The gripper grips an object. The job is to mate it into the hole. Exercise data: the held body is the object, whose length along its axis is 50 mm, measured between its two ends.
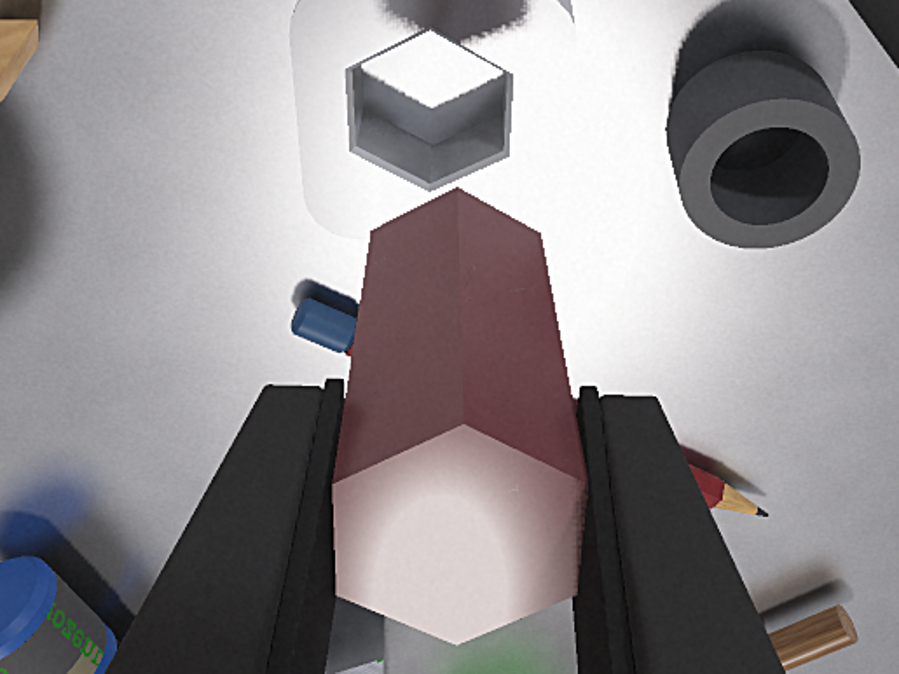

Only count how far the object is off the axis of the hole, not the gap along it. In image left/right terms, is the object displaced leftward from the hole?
No

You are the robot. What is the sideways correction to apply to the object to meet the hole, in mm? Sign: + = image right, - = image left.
-5.4 mm

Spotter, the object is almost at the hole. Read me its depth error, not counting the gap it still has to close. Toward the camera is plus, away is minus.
-2.8 mm

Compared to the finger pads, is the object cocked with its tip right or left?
Left

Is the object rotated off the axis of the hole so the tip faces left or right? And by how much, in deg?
1 degree left

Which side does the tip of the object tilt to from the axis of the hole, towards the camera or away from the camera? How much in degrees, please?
10 degrees away
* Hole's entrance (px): (429, 114)
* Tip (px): (455, 274)
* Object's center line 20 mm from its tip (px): (456, 357)
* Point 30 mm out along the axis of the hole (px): (418, 224)
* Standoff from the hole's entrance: 36.9 mm
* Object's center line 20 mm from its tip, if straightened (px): (450, 382)
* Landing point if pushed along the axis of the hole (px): (462, 131)
